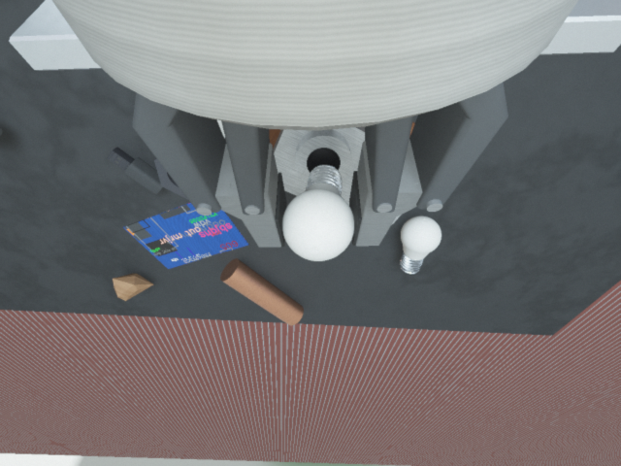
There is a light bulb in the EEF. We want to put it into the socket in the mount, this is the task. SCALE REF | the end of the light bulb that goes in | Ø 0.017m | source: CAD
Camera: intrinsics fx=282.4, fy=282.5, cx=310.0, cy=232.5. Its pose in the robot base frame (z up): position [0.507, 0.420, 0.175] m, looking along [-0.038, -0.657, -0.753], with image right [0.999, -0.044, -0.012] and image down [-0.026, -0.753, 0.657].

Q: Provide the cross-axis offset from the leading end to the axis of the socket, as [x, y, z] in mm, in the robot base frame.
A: [-0.5, -0.6, 0.0]

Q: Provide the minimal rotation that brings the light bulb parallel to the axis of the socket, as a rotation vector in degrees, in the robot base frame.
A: [0, 6, 0]

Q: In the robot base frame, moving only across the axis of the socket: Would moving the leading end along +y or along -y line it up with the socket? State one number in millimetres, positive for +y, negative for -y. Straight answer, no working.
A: -0.6

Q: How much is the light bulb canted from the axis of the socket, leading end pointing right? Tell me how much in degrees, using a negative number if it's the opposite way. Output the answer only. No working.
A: 6.2

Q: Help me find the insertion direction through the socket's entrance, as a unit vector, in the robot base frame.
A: [0.00, 0.00, -1.00]

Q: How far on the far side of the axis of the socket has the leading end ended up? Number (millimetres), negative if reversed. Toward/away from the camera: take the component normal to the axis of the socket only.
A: -0.6

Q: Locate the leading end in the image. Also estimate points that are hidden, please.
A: [325, 179]

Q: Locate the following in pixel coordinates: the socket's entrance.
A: [323, 163]

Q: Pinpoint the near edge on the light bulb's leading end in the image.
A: [324, 165]

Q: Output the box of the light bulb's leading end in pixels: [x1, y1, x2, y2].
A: [309, 165, 340, 192]

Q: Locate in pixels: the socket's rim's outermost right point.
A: [340, 162]

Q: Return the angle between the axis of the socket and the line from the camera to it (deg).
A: 27.4°

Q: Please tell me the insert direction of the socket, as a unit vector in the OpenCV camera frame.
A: [0.01, -0.66, 0.75]

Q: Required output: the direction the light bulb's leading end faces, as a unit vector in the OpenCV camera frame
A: [0.12, -0.66, 0.74]

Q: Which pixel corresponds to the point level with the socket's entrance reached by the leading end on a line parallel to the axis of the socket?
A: [324, 162]

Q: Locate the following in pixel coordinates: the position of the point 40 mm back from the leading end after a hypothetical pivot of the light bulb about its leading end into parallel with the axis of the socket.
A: [328, 232]
